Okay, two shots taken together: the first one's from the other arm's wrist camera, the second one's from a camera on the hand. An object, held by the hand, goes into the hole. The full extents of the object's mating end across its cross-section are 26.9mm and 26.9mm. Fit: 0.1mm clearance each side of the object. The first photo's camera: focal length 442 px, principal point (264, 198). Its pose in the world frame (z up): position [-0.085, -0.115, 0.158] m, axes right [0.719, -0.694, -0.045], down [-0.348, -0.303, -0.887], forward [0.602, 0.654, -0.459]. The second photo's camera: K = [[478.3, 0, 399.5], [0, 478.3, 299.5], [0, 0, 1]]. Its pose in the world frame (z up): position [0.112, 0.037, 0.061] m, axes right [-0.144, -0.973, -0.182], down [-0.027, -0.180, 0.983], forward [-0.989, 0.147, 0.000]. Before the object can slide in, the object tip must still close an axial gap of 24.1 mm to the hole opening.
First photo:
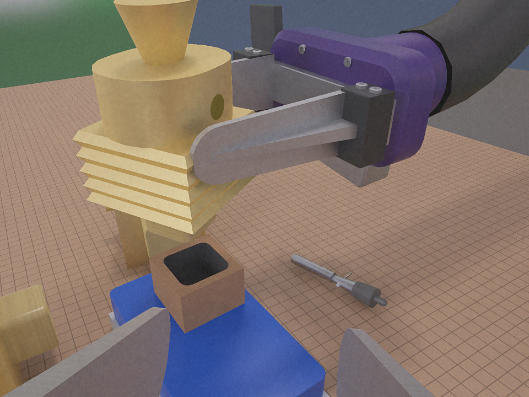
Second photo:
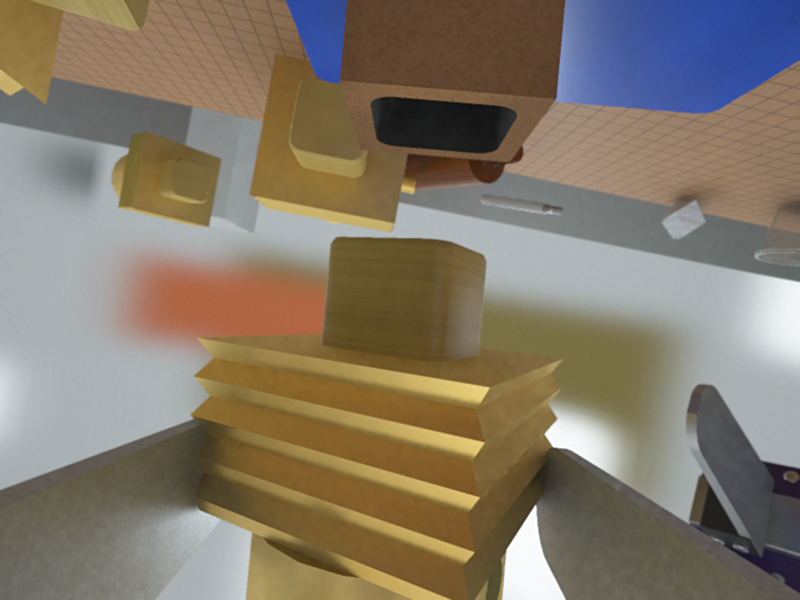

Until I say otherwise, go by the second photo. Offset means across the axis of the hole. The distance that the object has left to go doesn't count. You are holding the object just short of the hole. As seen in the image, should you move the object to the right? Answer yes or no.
Yes
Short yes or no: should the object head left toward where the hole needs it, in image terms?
No
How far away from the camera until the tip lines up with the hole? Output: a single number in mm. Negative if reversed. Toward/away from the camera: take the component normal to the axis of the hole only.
-3.6
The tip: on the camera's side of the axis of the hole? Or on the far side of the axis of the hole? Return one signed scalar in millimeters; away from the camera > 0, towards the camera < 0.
3.6
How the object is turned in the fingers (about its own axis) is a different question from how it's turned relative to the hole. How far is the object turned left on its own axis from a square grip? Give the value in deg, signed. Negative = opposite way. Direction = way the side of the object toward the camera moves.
27
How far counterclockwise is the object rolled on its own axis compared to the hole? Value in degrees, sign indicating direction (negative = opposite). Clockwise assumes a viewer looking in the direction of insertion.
27
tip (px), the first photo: (182, 223)
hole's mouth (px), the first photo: (195, 262)
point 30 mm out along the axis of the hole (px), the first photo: (191, 214)
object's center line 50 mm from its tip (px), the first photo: (172, 128)
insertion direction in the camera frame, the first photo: [-0.01, 0.85, 0.52]
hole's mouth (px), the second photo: (440, 128)
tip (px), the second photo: (411, 247)
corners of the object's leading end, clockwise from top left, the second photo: (326, 236), (444, 238), (488, 256), (389, 252)
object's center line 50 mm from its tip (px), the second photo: (390, 482)
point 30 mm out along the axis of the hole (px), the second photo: (426, 275)
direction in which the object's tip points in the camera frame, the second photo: [0.09, -1.00, 0.00]
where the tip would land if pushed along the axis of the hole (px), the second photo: (422, 133)
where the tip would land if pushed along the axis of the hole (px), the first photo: (186, 261)
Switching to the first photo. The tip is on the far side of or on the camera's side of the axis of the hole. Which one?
far side
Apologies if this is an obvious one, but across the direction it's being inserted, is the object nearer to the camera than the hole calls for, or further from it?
further
